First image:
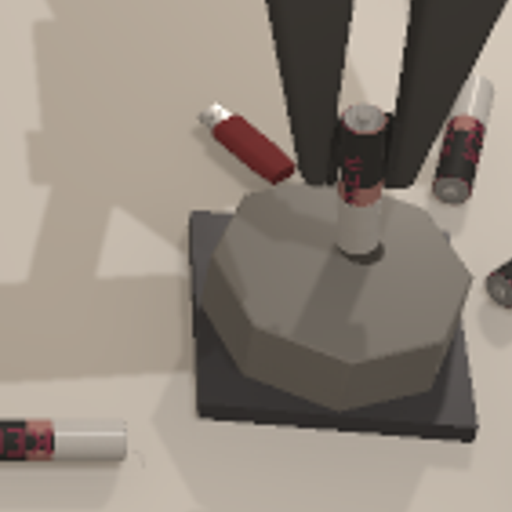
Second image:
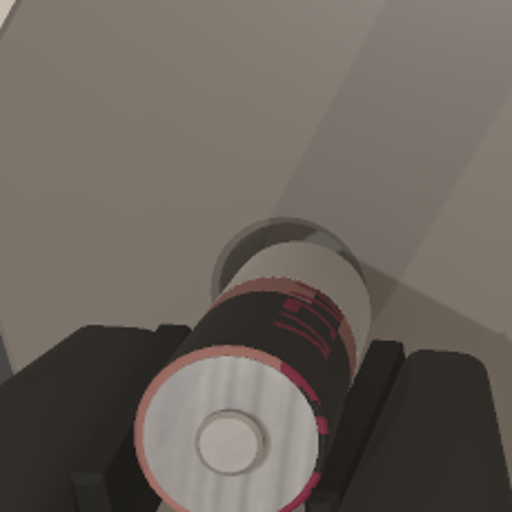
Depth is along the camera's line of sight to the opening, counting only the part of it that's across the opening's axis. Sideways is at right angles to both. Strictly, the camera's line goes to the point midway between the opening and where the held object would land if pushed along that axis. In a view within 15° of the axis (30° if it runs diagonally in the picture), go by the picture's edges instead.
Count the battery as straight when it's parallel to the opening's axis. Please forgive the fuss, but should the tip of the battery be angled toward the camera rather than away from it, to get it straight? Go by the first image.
Yes

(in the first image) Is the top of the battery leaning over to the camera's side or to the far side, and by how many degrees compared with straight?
To the camera's side, 4 degrees.

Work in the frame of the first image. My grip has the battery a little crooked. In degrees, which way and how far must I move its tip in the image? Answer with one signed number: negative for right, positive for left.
8°

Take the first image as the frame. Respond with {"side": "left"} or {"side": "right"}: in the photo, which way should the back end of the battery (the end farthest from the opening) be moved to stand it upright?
{"side": "right"}

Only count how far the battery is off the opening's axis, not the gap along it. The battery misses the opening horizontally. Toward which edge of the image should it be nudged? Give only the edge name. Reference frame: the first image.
right

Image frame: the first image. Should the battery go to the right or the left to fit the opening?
It should go to the right.
